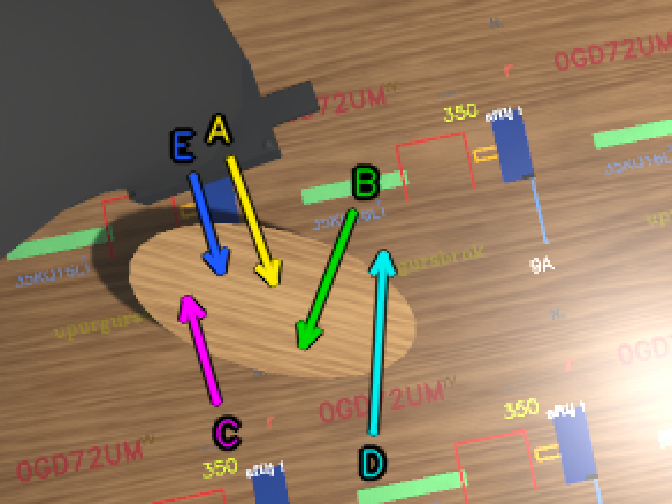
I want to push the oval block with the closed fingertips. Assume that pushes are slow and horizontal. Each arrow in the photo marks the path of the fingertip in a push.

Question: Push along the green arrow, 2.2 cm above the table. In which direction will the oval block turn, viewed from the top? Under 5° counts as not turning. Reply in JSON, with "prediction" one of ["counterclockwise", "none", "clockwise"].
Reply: {"prediction": "clockwise"}
